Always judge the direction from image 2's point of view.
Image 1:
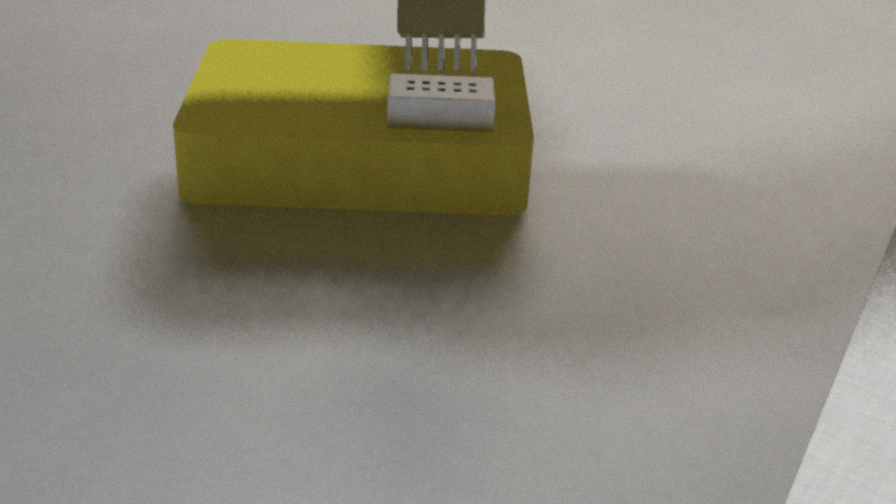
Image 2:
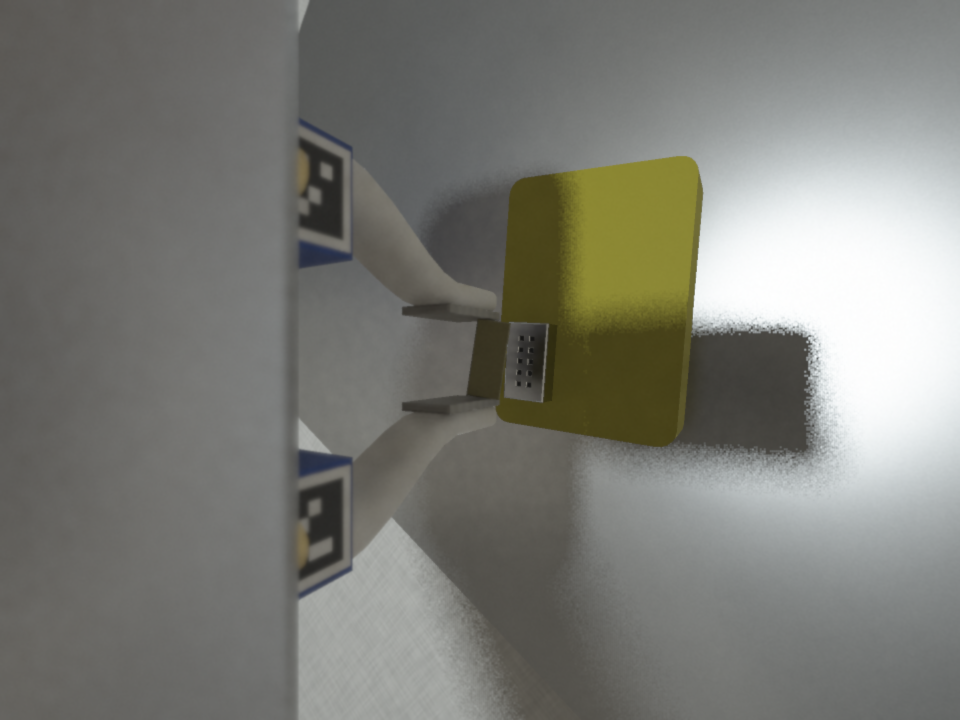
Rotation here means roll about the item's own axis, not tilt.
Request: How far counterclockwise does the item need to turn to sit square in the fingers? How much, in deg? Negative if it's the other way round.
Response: +8.5

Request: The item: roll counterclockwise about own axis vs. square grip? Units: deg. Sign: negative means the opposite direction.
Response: -8.5
